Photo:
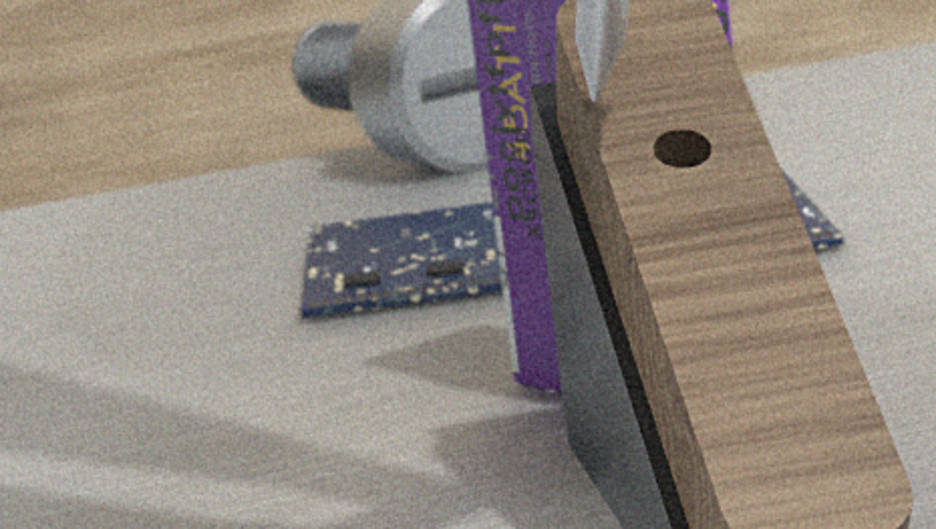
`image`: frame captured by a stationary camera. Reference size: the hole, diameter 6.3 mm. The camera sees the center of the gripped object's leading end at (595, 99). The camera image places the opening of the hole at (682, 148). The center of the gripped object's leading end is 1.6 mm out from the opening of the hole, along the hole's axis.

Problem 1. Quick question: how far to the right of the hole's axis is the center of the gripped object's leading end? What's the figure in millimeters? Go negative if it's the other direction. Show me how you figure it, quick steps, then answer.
Tip at (595, 99), hole at (682, 148)
Gap along the axis ≈ 1.6 mm
Pushed straight in, it lands at (595, 110)
Its miss has a component of 88.4 px to the left
Scale that way ≈ 9.21 px/mm
Offset = 88.4 / 9.21 = 9.6 mm
=> -9.6
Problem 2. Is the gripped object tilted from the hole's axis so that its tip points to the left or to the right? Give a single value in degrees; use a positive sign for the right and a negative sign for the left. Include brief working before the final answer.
Tip at (595, 99)
10 mm back along its center line: (601, 22)
If it were straight, that would be at (595, 26)
The difference has a component of 5.6 px to the right
At about 9.42 px/mm, that's 5.6 / 9.42 = 0.6 mm
Its rear end leans asin(0.6 / 10) = 3° that way, so its tip points to the left
=> -3
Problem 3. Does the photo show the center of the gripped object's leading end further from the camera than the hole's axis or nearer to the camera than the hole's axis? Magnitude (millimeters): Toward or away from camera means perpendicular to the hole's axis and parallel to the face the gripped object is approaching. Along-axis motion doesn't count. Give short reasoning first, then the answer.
Tip at (595, 99), hole at (682, 148)
Gap along the axis ≈ 1.6 mm
Pushed straight in, it lands at (595, 110)
Its miss has a component of 37.3 px further from the camera
Scale that way ≈ 6.06 px/mm
Offset = 37.3 / 6.06 = 6.2 mm
=> further, 6.2 mm
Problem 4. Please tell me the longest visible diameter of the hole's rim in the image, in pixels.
58 px
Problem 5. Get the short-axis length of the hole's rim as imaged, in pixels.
39 px
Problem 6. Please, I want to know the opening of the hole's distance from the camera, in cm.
26.2 cm
